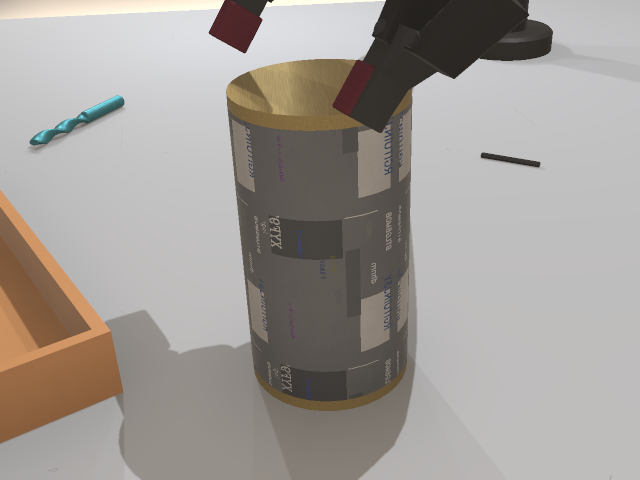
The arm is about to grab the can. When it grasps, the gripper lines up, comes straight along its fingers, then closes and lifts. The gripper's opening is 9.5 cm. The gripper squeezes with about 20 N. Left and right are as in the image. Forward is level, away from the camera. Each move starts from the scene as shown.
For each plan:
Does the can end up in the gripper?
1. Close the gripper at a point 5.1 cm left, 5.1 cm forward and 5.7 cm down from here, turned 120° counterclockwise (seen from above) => No.
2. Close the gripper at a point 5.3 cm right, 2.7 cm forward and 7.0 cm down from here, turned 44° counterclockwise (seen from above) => No.
